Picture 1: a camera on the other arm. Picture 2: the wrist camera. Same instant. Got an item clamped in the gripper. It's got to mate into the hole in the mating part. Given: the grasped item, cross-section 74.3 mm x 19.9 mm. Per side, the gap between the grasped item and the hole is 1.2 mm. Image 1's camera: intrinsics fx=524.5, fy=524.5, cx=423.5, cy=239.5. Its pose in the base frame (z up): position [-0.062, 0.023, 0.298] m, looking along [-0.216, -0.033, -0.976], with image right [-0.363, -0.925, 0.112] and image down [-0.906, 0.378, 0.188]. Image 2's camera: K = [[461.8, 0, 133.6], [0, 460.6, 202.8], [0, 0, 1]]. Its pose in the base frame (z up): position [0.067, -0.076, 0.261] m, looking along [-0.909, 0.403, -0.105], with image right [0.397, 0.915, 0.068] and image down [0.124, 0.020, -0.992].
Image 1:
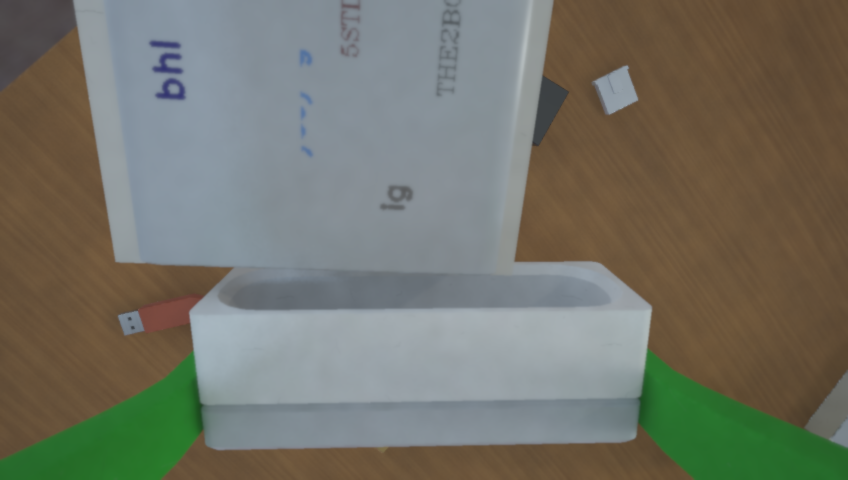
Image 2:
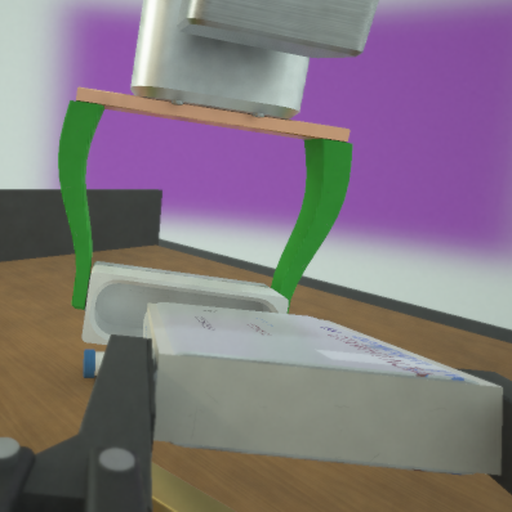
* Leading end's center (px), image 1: [328, 250]
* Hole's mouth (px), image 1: [421, 284]
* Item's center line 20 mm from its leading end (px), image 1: [328, 153]
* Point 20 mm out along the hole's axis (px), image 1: [421, 188]
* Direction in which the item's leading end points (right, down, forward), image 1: [-0.07, 0.92, 0.37]
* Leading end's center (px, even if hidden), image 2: [234, 333]
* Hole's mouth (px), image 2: [186, 319]
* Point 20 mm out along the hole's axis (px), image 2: [194, 335]
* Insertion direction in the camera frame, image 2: [-0.05, -0.04, 1.00]
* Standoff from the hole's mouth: 7.1 mm
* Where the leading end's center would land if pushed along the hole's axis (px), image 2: [230, 328]
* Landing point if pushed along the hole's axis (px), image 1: [329, 283]
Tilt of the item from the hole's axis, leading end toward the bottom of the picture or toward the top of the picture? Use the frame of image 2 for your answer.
Down
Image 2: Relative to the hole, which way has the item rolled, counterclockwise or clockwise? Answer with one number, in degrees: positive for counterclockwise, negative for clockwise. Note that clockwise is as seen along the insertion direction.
3
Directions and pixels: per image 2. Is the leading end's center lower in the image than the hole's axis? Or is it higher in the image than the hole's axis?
Lower
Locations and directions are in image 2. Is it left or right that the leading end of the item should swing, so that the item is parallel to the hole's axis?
Left
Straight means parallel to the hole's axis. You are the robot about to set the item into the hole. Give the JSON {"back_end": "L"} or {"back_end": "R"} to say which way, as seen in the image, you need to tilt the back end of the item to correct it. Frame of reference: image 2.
{"back_end": "R"}
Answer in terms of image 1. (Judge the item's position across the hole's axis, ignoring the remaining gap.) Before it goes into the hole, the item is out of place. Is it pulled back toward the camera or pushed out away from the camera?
Pushed out
